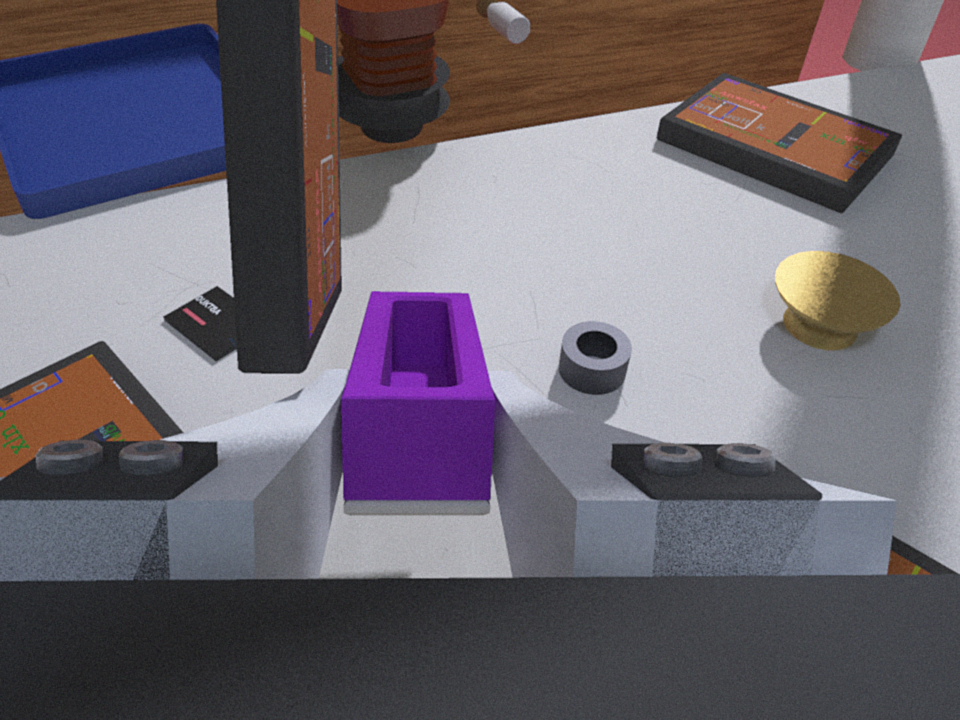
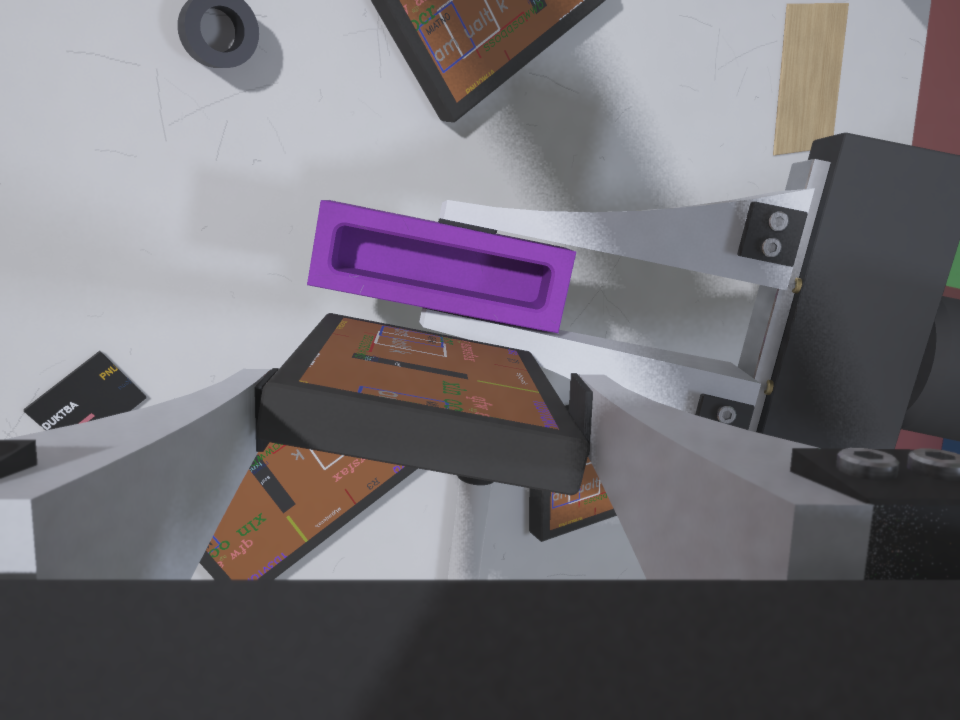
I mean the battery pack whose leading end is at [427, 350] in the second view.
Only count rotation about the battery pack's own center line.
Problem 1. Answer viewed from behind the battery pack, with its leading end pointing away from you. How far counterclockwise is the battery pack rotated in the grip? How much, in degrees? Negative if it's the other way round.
-9.9
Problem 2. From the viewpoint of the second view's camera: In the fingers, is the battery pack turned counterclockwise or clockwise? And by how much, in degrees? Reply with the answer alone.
clockwise, 9.9°
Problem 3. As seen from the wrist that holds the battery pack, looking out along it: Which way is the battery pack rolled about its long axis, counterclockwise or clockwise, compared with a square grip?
clockwise
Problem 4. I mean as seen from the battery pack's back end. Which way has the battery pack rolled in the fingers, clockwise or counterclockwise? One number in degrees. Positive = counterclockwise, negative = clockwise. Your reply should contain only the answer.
-9.9
